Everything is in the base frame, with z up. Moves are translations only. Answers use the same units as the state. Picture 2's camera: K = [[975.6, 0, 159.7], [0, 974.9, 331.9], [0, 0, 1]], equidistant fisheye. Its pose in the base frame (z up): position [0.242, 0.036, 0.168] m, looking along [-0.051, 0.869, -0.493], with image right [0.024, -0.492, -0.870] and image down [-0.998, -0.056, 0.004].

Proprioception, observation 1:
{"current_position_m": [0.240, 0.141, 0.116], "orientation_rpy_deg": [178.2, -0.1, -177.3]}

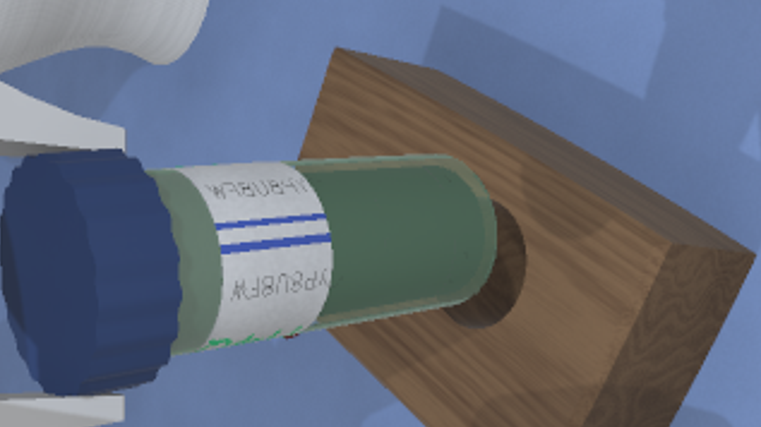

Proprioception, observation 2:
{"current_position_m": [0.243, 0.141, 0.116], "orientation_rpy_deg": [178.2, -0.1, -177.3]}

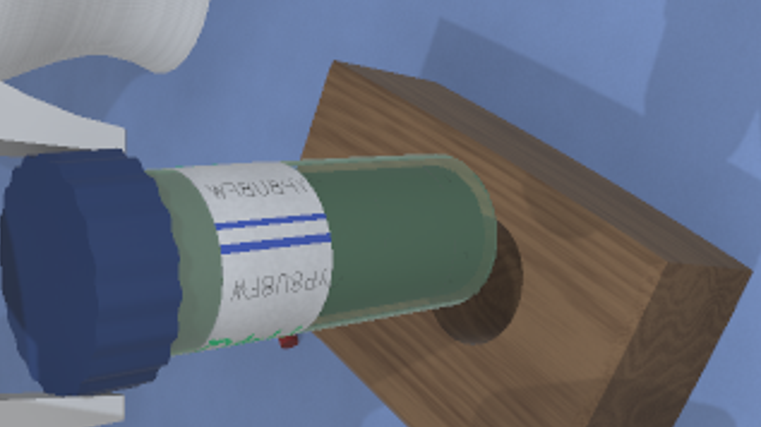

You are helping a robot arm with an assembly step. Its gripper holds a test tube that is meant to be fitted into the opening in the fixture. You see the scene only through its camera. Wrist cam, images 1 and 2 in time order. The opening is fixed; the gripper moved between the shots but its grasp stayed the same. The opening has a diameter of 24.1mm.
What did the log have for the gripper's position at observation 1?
[0.240, 0.141, 0.116]

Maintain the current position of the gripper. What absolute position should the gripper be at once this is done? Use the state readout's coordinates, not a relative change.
[0.243, 0.141, 0.116]
